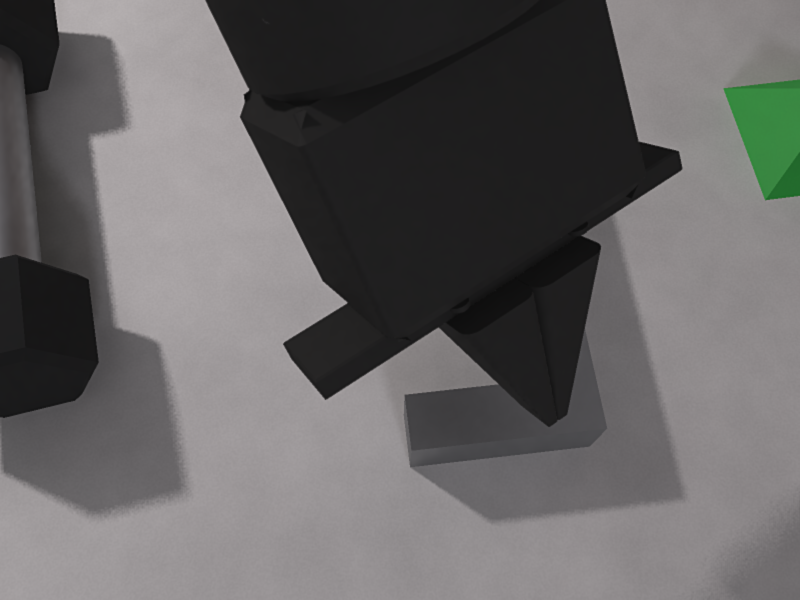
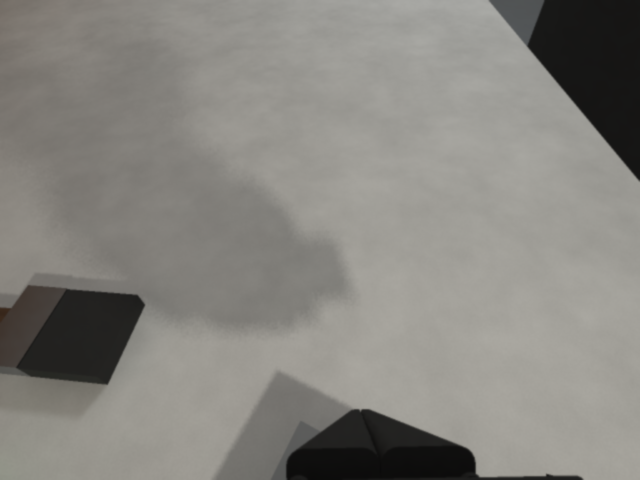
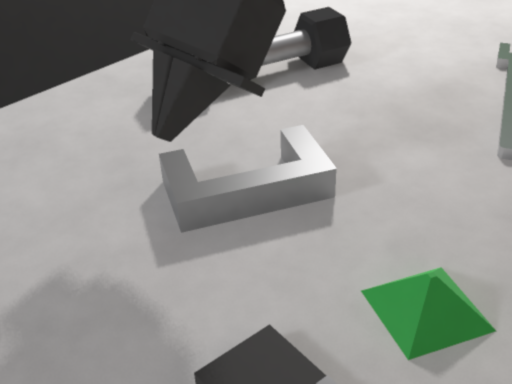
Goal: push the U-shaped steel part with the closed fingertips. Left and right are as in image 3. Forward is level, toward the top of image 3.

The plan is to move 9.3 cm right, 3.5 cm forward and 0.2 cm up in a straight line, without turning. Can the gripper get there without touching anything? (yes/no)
yes
